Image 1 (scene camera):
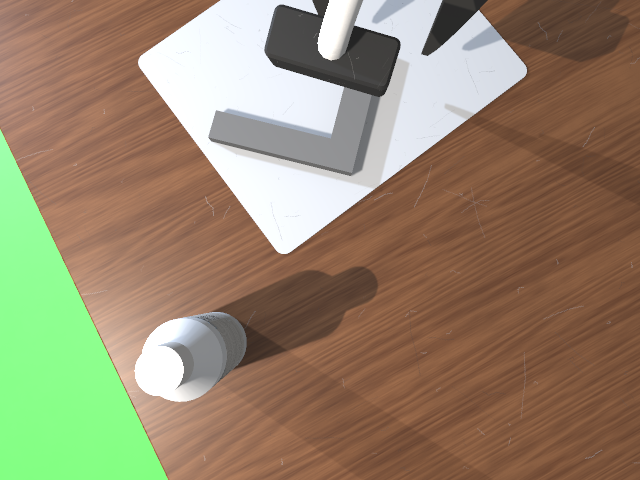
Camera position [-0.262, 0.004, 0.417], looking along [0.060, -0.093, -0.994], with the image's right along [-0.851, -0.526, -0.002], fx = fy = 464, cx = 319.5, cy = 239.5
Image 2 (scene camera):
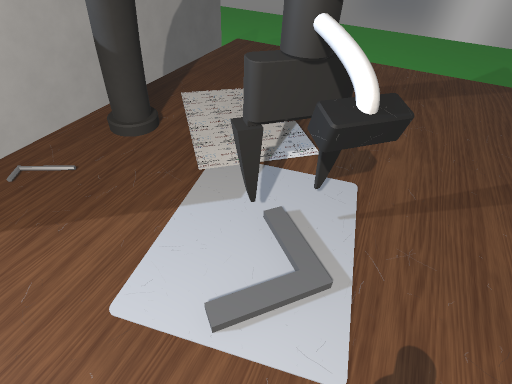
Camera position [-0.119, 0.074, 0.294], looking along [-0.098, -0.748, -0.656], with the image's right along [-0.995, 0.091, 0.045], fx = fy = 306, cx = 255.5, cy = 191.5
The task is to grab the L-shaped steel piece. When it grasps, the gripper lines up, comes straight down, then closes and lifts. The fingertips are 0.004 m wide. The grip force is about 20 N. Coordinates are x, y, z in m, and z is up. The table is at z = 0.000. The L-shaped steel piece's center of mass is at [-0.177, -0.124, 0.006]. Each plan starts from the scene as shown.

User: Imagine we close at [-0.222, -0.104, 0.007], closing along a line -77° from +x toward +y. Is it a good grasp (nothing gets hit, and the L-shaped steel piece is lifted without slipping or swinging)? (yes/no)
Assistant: no

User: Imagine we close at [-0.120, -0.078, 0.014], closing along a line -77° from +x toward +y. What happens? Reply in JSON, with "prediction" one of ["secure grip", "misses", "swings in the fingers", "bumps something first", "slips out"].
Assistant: {"prediction": "misses"}
